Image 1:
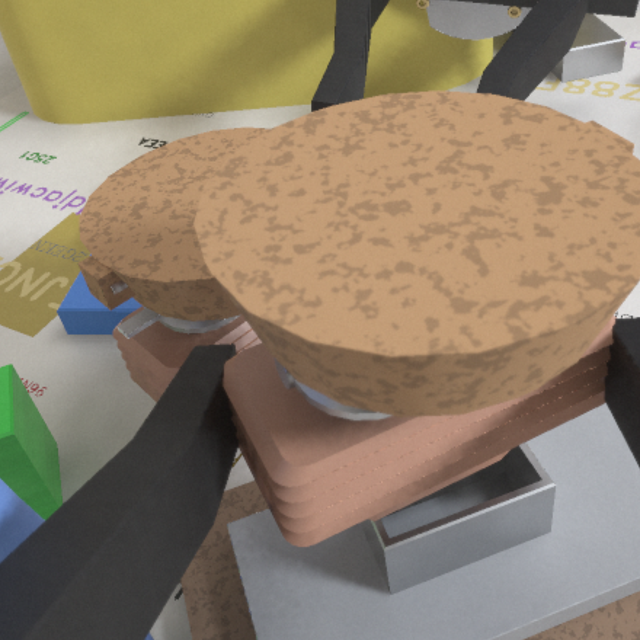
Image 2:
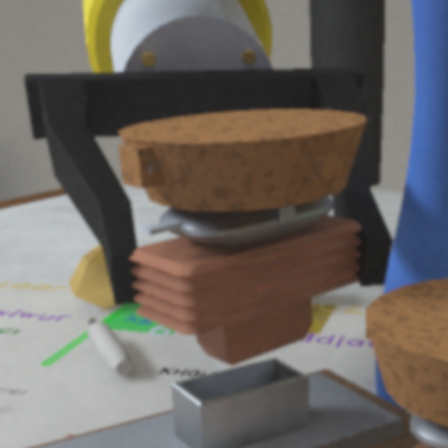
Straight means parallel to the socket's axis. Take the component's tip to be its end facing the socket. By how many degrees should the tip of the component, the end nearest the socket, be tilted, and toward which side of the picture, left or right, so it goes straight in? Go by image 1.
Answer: 2° to the right
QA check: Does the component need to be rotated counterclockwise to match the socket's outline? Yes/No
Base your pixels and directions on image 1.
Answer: No
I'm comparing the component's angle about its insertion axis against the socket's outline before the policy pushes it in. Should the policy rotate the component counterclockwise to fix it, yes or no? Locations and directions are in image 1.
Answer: No.
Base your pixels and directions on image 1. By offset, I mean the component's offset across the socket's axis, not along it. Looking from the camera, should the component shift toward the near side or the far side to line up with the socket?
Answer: Far side
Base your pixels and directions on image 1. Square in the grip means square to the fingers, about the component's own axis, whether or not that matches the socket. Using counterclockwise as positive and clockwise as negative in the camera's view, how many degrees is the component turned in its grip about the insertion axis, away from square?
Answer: +28°
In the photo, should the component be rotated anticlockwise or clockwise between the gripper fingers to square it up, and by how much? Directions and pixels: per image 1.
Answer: It should be rotated 28° clockwise between the fingers.
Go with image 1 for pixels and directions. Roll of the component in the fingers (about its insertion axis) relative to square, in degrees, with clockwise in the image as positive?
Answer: -28°
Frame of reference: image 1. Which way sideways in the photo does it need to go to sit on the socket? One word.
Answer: right
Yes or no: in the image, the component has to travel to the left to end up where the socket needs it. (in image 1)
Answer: No
